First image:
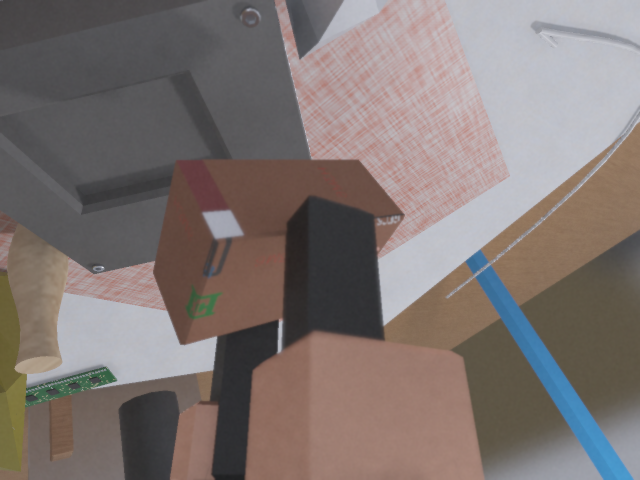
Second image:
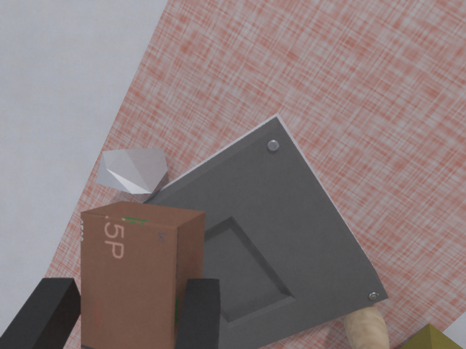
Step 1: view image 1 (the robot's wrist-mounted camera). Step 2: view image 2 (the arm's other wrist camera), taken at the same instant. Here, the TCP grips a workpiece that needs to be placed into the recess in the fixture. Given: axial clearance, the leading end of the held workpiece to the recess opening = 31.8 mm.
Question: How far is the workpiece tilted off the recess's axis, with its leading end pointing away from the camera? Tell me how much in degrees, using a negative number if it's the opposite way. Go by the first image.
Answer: +8
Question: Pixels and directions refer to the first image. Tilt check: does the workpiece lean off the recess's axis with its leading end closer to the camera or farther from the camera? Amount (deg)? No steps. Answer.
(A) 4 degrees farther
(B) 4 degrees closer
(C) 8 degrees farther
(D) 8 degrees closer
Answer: C
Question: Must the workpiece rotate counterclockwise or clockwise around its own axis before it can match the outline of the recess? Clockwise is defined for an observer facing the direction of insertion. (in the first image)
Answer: Counterclockwise
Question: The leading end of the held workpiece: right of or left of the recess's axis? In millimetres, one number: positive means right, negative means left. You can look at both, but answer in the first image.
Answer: +34.7
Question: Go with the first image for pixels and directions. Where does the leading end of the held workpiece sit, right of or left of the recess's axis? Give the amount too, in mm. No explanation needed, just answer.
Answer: Right, 34.7 mm
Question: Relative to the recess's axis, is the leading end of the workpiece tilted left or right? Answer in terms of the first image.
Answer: Left
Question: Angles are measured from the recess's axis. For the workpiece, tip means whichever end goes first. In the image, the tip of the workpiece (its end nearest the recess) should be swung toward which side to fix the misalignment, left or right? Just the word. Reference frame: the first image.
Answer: right
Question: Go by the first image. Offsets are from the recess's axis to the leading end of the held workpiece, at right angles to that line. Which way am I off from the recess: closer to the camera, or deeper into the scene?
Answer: Closer to the camera.
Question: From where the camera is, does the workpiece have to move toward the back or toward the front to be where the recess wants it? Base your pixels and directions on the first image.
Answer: back
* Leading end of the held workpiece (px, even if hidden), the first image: [258, 212]
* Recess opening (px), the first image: [126, 154]
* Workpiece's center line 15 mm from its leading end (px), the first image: [283, 255]
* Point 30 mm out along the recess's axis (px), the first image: [118, 238]
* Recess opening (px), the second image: [229, 277]
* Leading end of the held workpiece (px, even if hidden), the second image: [161, 267]
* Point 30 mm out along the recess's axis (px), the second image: [220, 327]
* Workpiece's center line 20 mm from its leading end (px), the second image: [128, 291]
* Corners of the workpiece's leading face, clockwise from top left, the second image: [125, 202], [204, 212], [198, 334], [123, 315]
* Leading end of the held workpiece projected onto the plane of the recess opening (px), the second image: [182, 223]
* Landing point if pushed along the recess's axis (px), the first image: [248, 124]
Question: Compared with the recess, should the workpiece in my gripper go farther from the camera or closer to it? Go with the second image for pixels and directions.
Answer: It should go farther from the camera.
